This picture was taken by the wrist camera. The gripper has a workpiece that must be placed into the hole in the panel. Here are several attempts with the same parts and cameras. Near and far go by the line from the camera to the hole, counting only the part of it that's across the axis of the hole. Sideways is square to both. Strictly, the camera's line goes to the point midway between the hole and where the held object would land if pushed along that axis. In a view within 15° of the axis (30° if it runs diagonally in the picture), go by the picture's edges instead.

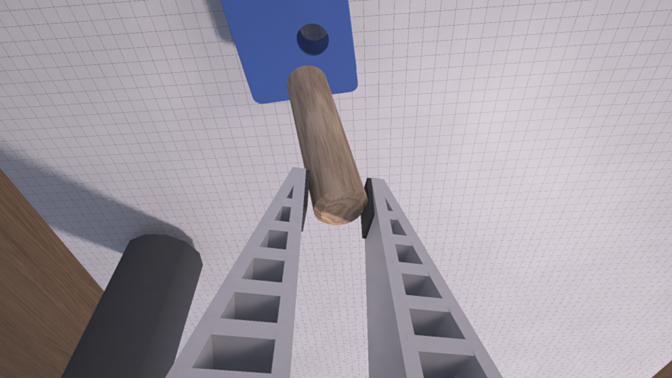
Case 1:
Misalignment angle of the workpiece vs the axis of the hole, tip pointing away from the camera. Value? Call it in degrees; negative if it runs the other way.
-4
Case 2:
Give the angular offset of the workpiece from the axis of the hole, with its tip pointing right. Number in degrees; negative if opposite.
-12

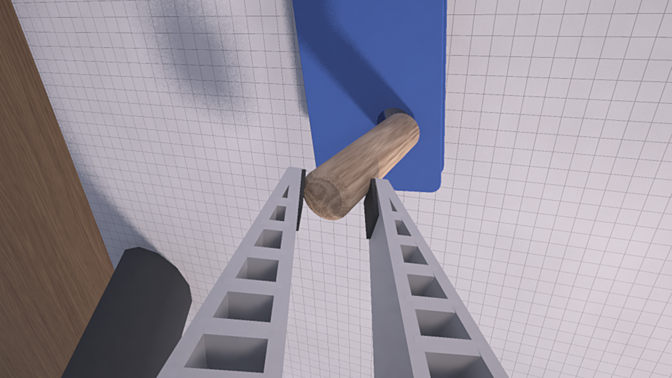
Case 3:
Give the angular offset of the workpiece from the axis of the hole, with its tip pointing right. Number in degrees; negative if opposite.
10
